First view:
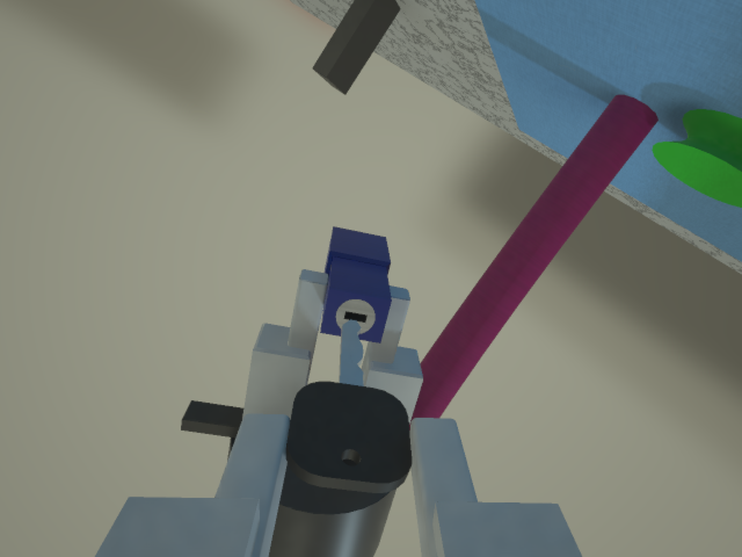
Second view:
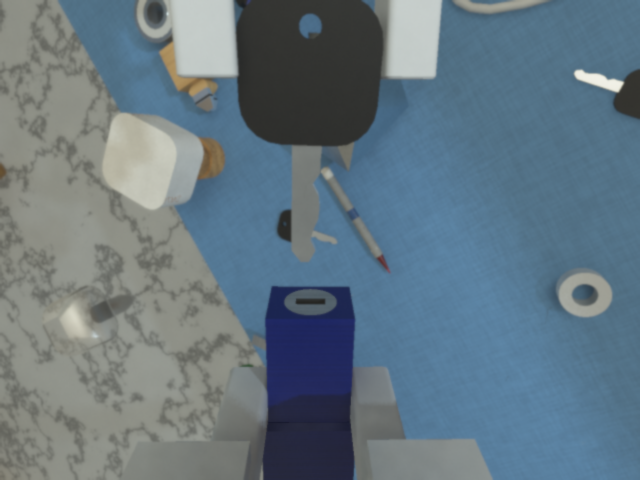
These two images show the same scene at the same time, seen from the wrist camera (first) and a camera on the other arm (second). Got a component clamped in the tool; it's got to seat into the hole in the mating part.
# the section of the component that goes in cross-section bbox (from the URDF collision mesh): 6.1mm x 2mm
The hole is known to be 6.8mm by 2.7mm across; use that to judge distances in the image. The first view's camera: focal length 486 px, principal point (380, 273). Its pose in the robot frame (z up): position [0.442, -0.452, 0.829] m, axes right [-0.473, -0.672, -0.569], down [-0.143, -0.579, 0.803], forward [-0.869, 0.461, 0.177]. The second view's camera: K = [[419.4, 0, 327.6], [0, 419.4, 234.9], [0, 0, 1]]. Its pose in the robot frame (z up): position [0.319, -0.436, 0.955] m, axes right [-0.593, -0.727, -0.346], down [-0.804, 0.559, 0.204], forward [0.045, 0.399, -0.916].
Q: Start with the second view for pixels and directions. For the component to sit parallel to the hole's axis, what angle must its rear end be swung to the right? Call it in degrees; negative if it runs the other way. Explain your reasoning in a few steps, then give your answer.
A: Tip at (304, 259)
50 mm back along its center line: (310, 12)
If it were straight, that would be at (306, 15)
The difference has a component of 4.5 px to the right
At about 5.54 px/mm, that's 4.5 / 5.54 = 0.8 mm
Its rear end leans asin(0.8 / 50) = 1° that way, so its tip points to the left
So: -1
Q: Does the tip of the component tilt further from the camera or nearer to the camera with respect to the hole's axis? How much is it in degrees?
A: further, 8 degrees
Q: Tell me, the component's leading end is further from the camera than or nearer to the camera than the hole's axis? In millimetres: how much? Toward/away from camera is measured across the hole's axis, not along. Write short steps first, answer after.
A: The second view: tip at (304, 259), hole at (310, 301)
The first view: tip at (352, 322), hole at (355, 317)
Let g be the gap along the axis, d the offset away from the second view's camera, and s the offset to the right in the second view
s ≈ -1.4 mm
In the second view it looks 9.4 mm out along the axis: 0.87 g + 0.49 d = 9.4
In the first view it looks 1.7 mm out along the axis: 0.46 g - 0.87 d + 0.18 s = 1.7
Solving: g = 9.3 mm, d = 2.7 mm
So: further, 2.7 mm
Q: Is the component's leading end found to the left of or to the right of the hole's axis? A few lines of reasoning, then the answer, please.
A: Tip at (304, 259), hole at (310, 301)
Gap along the axis ≈ 9.3 mm
Pushed straight in, it lands at (304, 295)
Its miss has a component of 6.0 px to the left
Scale that way ≈ 4.29 px/mm
Offset = 6.0 / 4.29 = 1.4 mm
So: left
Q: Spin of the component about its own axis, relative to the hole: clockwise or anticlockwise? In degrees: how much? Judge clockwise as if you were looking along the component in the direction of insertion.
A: 0 degrees
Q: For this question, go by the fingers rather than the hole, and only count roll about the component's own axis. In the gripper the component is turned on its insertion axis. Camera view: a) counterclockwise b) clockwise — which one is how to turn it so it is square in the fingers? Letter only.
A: a
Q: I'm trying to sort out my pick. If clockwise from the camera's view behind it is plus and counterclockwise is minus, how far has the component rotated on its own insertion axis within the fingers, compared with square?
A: 10°
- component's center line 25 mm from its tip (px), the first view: (351, 383)
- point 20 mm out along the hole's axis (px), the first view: (355, 351)
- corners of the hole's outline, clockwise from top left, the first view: (345, 311), (367, 315), (365, 322), (343, 318)
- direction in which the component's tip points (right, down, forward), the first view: [-0.04, -0.50, 0.87]
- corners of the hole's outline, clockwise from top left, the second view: (295, 298), (325, 298), (325, 304), (295, 304)
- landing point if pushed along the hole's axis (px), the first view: (352, 308)
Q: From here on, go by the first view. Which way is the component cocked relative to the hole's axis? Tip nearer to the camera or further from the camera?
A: nearer
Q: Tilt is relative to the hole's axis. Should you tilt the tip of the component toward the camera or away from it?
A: away
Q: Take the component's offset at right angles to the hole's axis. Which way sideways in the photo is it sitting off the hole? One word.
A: left
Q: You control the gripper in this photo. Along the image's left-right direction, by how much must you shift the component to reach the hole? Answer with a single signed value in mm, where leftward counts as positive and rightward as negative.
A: -0.8 mm
